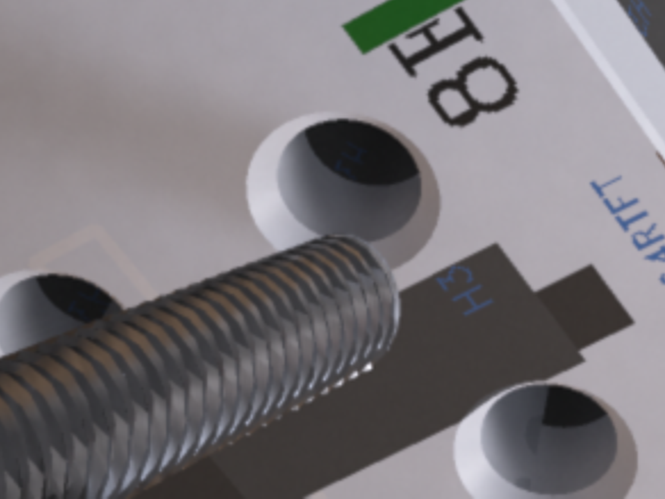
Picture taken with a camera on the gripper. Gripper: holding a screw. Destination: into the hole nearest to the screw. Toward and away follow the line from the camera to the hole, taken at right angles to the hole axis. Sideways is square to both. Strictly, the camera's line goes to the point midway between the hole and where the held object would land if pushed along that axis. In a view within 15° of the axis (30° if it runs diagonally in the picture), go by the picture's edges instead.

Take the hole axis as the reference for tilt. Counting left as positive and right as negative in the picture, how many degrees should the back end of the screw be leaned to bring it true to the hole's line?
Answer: -26°
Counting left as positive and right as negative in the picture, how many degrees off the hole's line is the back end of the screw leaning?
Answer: 26°
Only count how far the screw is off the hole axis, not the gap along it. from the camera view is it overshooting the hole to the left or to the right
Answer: to the right
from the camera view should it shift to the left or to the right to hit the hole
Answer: to the left
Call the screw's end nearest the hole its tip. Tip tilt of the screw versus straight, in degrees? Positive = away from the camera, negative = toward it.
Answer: +15°
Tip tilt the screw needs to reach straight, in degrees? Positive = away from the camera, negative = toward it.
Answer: -15°
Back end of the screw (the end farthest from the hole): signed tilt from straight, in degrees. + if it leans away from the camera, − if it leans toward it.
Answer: -15°
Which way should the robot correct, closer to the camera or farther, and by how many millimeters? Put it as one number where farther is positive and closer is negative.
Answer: +3.0 mm
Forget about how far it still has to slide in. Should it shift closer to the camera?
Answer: No
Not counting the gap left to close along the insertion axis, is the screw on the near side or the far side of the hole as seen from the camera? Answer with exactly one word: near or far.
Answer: near
